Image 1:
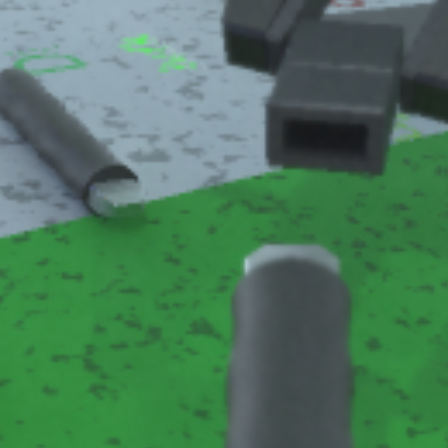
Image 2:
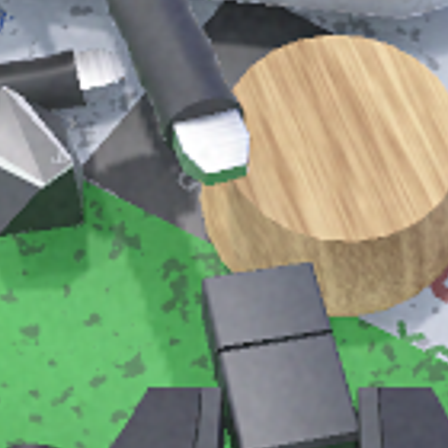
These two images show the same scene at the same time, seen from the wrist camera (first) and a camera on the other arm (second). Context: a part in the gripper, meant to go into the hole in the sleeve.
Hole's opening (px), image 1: [324, 139]
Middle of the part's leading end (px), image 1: [292, 255]
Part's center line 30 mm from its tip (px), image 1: [289, 438]
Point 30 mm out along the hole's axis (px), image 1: [282, 284]
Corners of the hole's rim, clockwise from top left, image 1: [282, 118], [368, 124], [367, 161], [282, 154]
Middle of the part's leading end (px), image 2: [226, 175]
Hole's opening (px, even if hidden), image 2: [255, 287]
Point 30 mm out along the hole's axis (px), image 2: [209, 109]
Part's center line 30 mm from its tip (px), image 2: [159, 26]
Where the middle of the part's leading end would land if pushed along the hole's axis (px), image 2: [258, 299]
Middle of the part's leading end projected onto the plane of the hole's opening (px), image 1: [319, 161]
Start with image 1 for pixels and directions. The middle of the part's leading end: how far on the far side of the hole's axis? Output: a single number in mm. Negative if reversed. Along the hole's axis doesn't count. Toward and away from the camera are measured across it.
+2.9
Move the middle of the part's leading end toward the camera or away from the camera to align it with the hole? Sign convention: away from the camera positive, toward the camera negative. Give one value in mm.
-2.9
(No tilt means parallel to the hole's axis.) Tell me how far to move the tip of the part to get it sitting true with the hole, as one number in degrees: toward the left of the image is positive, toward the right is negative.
-8°
